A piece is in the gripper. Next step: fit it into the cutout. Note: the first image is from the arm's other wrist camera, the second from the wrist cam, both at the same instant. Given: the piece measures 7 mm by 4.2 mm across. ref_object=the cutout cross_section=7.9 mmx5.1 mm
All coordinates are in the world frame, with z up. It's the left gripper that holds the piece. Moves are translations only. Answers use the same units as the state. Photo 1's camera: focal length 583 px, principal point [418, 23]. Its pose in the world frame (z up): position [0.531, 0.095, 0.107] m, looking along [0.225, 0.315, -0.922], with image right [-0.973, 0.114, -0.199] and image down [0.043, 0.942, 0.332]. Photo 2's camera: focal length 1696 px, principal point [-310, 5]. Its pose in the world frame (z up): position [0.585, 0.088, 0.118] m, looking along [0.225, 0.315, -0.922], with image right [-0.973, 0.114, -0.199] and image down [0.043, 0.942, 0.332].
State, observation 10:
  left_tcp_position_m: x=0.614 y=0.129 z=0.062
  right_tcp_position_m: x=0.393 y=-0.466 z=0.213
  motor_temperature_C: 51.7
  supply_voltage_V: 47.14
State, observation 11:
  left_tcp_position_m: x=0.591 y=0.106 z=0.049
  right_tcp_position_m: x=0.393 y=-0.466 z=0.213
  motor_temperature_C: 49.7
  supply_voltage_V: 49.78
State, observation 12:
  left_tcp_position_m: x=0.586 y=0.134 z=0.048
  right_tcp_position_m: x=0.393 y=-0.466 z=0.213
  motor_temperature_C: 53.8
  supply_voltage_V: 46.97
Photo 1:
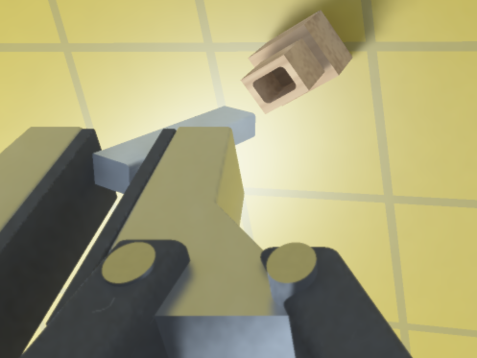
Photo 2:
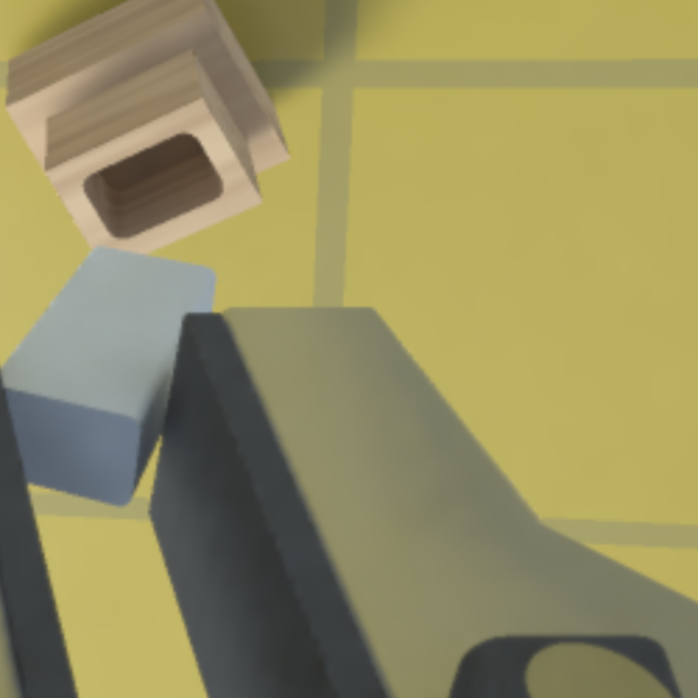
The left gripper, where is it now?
x=0.586 y=0.134 z=0.048
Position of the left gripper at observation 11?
x=0.591 y=0.106 z=0.049
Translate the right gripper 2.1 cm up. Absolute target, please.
x=0.393 y=-0.466 z=0.234
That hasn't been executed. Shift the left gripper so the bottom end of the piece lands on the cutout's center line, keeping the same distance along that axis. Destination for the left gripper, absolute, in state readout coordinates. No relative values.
x=0.585 y=0.133 z=0.048
